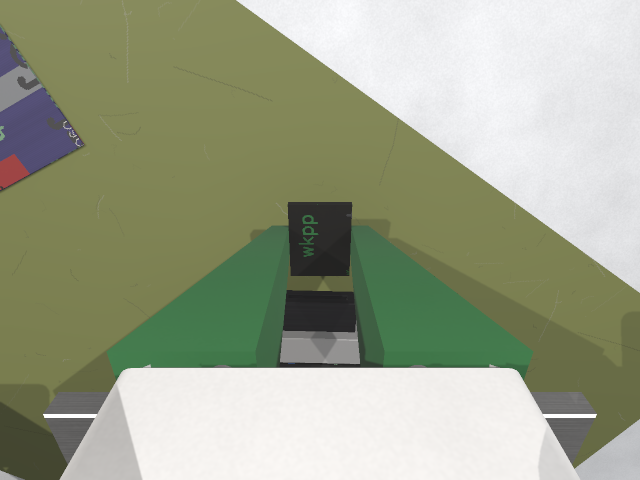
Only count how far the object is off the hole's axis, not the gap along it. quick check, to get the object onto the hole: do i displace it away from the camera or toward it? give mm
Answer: toward the camera, 2.1 mm
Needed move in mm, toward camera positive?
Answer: 2.1 mm
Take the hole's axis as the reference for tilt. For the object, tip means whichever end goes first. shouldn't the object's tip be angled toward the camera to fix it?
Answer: yes
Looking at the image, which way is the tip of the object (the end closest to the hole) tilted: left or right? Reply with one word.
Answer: right
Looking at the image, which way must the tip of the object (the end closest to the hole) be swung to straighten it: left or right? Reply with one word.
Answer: left
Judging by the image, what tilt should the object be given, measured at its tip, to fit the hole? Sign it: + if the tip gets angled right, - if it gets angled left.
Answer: -2°
